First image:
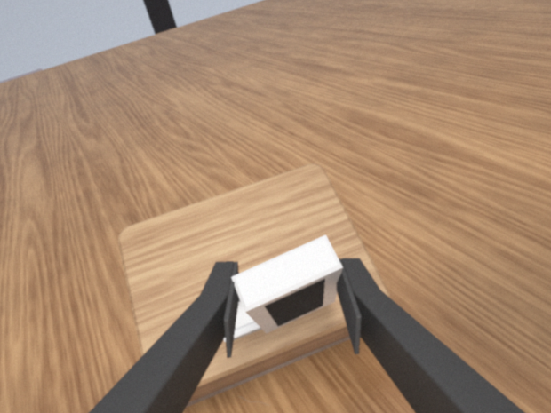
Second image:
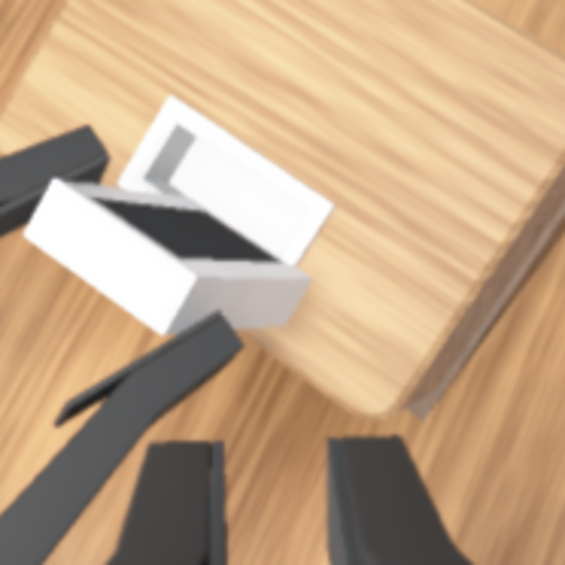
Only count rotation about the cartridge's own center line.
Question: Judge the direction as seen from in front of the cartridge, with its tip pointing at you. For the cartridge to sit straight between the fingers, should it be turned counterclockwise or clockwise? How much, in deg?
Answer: 21.9° counterclockwise

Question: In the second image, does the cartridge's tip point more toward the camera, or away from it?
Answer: away
